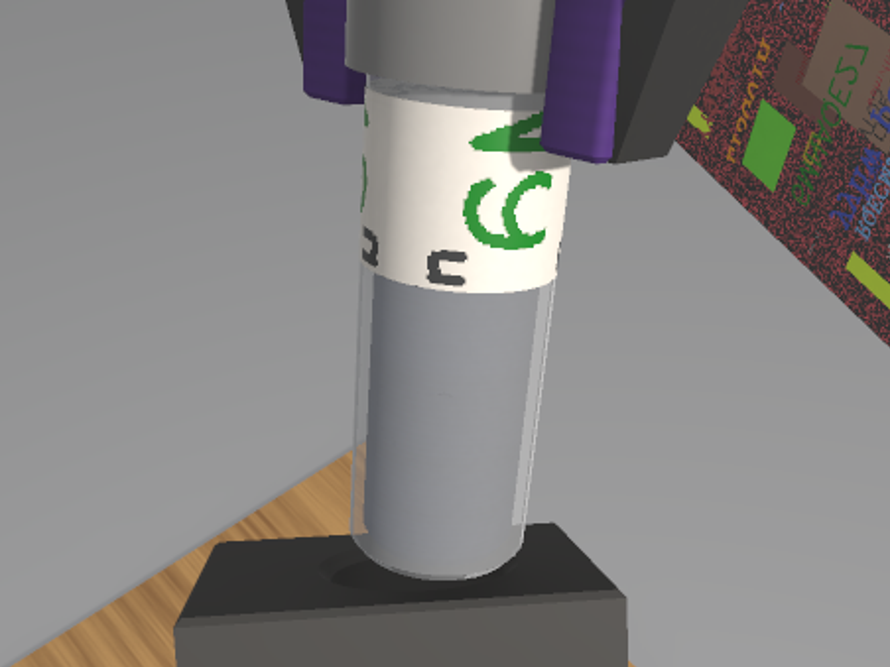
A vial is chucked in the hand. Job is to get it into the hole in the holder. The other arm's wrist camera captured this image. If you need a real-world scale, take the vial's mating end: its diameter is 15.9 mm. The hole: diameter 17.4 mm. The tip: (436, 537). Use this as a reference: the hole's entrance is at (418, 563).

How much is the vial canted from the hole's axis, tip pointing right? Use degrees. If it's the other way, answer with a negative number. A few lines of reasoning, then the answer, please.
Tip at (436, 537)
30 mm back along its center line: (462, 210)
If it were straight, that would be at (423, 201)
The difference has a component of 35.9 px right
At about 12.08 px/mm, that's 35.9 / 12.08 = 3.0 mm
Its tail end leans asin(3.0 / 30) = 6° that way, so its tip points left
Final answer: -6

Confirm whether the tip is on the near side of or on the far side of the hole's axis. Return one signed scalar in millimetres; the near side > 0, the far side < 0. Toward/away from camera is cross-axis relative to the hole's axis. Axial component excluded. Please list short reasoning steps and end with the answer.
Tip at (436, 537), hole at (418, 563)
Gap along the axis ≈ 4.2 mm
Pushed straight in, it lands at (437, 582)
Its miss has a component of 19.7 px to the near side
Scale that way ≈ 2.73 px/mm
Offset = 19.7 / 2.73 = 7.2 mm
Final answer: +7.2

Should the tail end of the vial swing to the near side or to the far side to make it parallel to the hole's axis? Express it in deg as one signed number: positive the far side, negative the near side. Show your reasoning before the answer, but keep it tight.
If it were straight, the vial would be seen about 77° from end-on
It's seen about 59° from end-on
Its tail end leans 77 - 59 = 18° to the near side, so its tip points to the far side
Final answer: +18

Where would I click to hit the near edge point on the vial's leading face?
(435, 580)

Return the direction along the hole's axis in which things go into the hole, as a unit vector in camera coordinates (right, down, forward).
[0.03, 0.98, 0.17]

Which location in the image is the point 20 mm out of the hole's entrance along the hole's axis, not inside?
(409, 361)

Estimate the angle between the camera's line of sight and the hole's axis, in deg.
75°

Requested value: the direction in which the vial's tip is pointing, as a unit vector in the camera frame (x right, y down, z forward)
[-0.08, 0.89, 0.46]
